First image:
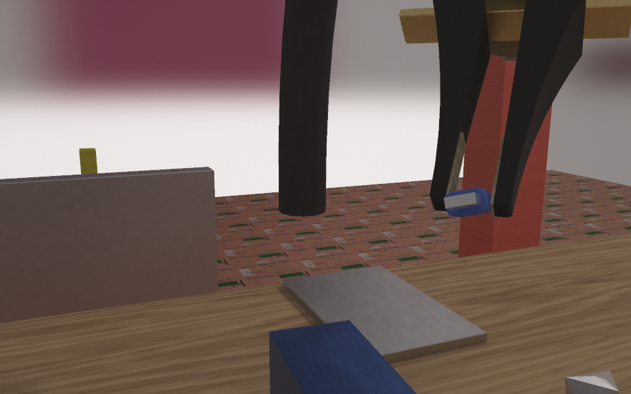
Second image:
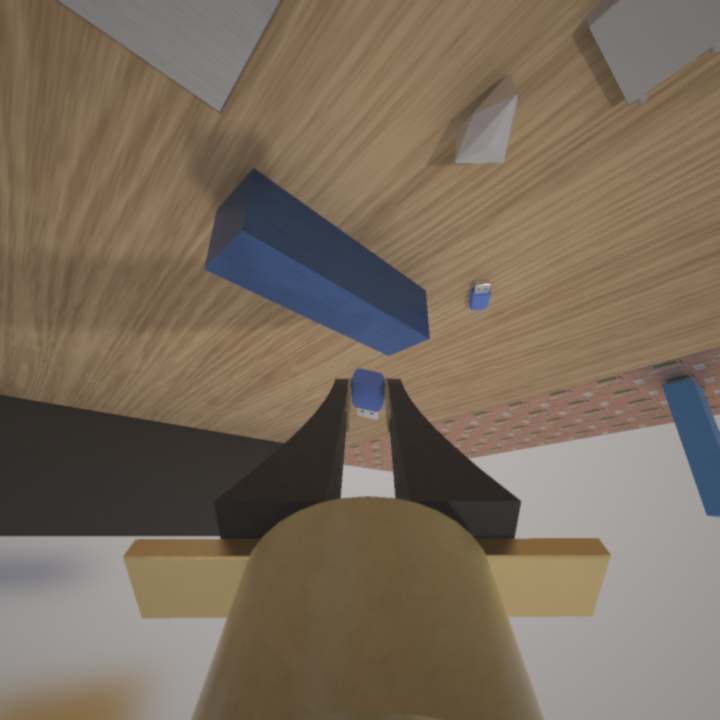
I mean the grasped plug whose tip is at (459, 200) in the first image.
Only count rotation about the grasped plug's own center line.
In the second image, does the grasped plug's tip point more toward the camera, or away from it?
Away

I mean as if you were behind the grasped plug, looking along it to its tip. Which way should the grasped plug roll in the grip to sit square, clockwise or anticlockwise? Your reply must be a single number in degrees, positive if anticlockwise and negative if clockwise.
15.4
